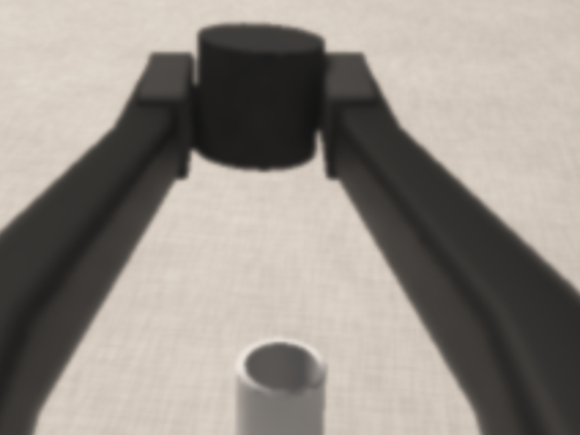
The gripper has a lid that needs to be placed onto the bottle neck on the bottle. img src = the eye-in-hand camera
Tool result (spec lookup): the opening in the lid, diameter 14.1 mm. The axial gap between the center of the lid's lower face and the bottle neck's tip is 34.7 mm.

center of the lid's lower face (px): (253, 149)
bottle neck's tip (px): (281, 365)
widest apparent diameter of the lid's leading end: 124 px
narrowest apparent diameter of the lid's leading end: 42 px
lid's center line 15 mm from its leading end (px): (261, 42)
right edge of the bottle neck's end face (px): (327, 367)
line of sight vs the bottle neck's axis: 53°
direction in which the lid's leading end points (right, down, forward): [-0.07, 0.97, 0.22]
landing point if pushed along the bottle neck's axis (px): (249, 364)
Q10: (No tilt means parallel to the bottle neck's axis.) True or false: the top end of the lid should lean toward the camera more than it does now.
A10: True
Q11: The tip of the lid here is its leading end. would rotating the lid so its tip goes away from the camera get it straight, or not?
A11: yes
